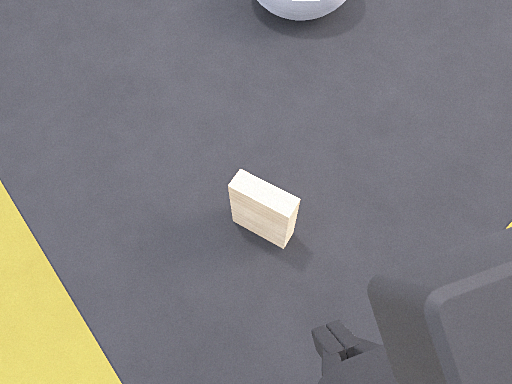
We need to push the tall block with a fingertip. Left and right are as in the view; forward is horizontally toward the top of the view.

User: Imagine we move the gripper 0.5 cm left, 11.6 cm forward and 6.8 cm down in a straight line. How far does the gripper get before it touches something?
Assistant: About 10.8 cm
